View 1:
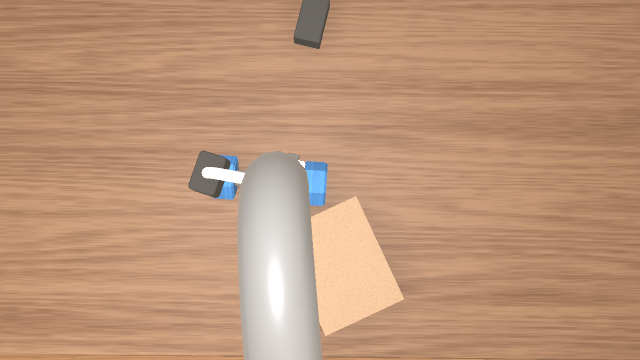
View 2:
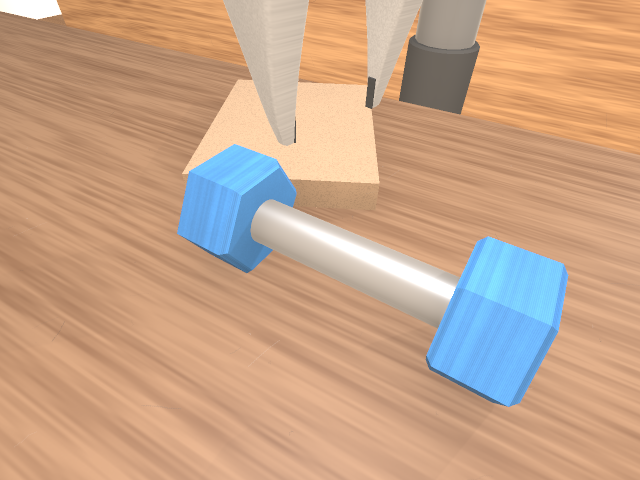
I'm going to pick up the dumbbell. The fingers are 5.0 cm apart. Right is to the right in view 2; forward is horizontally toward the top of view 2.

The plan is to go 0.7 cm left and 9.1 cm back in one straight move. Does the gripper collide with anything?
No.
